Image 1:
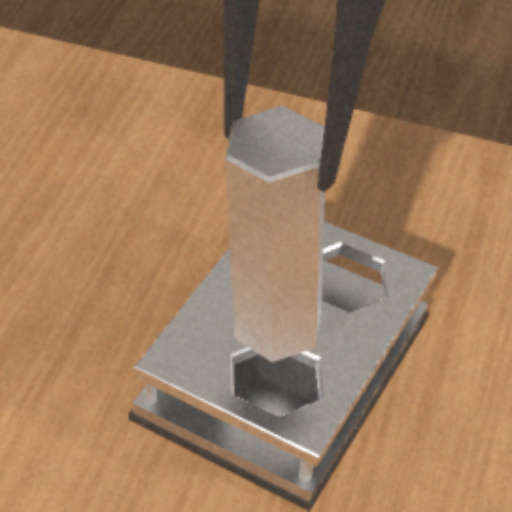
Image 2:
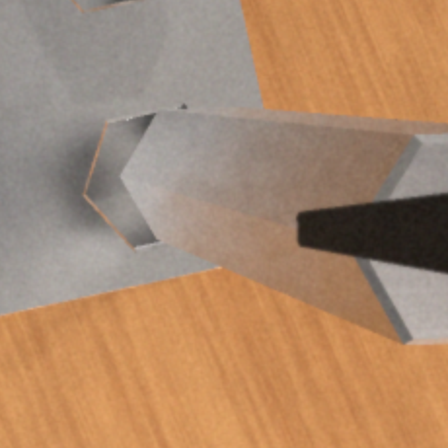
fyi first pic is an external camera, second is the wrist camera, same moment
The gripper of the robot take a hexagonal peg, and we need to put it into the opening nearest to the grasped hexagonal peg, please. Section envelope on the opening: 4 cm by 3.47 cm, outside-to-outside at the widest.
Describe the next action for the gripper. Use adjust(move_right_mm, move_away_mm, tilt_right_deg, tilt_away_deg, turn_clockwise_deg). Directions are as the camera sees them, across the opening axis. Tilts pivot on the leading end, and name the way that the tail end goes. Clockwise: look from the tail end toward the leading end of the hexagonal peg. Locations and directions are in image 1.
adjust(2.2, -1.8, 5, 6, -10)
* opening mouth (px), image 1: [276, 375]
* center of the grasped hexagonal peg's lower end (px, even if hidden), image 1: [278, 326]
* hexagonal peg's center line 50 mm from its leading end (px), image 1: [277, 244]
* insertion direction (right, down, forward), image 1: [0.03, 0.71, 0.70]
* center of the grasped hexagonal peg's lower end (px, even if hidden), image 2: [193, 173]
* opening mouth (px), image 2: [159, 178]
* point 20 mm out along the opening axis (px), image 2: [191, 175]
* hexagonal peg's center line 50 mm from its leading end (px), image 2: [295, 197]
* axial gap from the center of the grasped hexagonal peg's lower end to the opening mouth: 27.8 mm
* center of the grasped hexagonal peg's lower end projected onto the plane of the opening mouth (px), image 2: [149, 177]
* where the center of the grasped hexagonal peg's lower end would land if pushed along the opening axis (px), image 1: [271, 371]
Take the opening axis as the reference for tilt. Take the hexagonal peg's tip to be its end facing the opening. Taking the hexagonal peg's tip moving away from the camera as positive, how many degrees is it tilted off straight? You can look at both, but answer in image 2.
2°
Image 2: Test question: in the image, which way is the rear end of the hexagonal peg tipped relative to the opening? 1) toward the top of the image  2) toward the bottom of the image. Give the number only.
2
